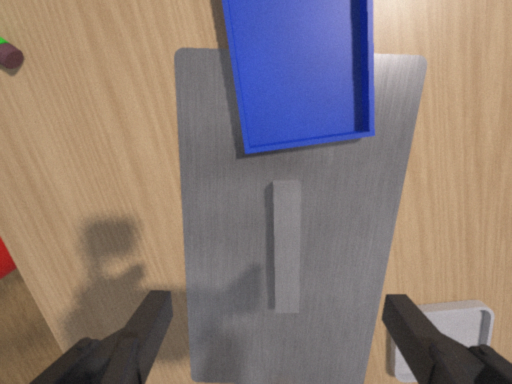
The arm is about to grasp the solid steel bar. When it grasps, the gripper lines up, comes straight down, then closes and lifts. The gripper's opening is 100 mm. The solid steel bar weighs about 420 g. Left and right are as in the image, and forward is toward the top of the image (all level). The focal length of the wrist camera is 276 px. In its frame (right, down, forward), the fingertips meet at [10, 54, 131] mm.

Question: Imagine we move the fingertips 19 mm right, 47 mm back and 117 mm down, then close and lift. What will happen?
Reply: The fingers miss it, and close on air.
